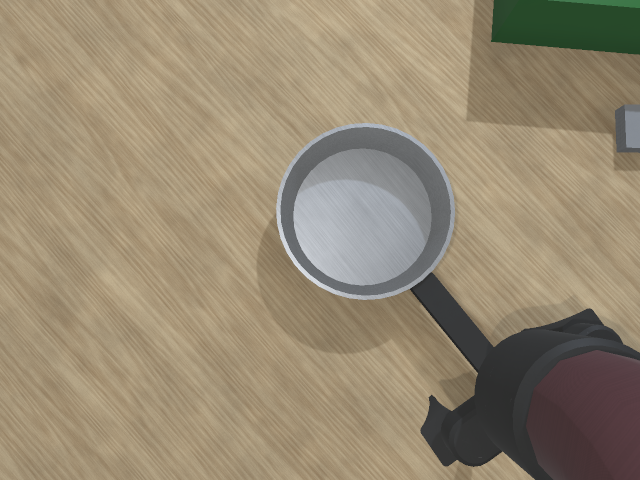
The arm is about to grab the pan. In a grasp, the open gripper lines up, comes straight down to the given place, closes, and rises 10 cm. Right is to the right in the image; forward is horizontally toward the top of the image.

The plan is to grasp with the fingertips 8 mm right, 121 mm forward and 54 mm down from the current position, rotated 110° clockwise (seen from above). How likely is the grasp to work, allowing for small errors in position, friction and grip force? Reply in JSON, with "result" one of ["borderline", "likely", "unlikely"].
{"result": "unlikely"}
